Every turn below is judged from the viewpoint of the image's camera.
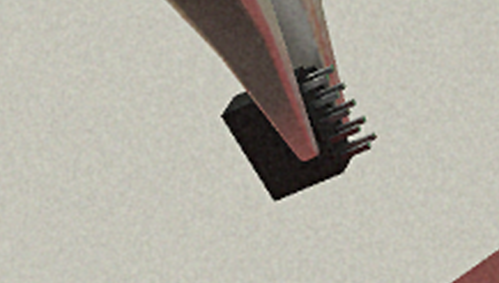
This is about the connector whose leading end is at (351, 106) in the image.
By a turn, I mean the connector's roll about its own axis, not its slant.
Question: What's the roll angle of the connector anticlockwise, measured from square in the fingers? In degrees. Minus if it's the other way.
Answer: 14
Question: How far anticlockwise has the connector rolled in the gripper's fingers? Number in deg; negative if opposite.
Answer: 14
